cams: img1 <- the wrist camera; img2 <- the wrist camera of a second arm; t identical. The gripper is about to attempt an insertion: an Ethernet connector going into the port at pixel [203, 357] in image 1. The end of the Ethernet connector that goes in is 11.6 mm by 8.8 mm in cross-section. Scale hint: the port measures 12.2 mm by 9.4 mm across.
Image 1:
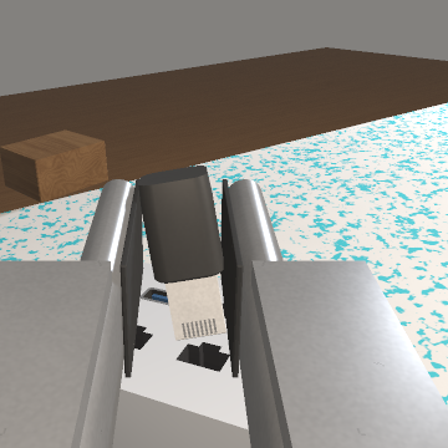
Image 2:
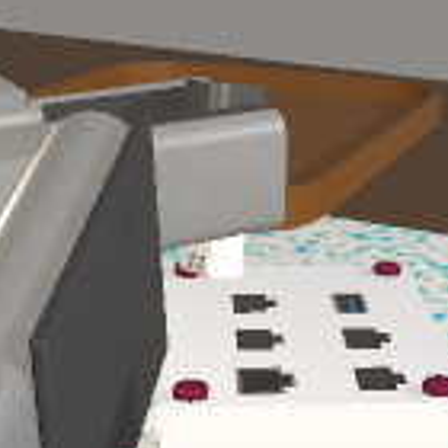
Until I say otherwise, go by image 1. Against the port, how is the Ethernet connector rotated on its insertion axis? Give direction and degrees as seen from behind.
Anticlockwise 26°
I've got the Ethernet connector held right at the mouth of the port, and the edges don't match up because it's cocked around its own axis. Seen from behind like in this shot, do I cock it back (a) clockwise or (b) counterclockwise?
a
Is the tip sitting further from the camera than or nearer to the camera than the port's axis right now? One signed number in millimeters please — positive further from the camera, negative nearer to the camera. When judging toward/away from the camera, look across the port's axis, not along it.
-10.3
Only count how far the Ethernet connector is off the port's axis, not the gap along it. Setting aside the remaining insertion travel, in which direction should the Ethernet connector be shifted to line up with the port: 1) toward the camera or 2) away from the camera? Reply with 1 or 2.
2
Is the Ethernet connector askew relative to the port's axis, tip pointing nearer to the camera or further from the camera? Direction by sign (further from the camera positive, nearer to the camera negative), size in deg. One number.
-8
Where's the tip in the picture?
x=200, y=330
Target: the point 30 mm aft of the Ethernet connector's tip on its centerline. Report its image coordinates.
x=178, y=206
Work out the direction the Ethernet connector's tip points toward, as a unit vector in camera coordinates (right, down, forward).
[0.17, 0.97, 0.16]
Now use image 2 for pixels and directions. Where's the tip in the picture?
x=209, y=273
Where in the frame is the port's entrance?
x=254, y=339
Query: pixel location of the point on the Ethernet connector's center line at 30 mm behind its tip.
x=223, y=119
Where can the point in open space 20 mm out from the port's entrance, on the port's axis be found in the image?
x=257, y=242
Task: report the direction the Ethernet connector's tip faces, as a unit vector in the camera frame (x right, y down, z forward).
[-0.08, 1.00, -0.04]
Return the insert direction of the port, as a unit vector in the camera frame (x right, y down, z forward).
[-0.05, 0.99, 0.14]
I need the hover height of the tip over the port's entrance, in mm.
15.1 mm
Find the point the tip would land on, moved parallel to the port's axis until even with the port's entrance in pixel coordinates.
x=207, y=347
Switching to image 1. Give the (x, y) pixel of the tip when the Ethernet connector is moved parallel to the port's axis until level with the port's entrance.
x=203, y=384
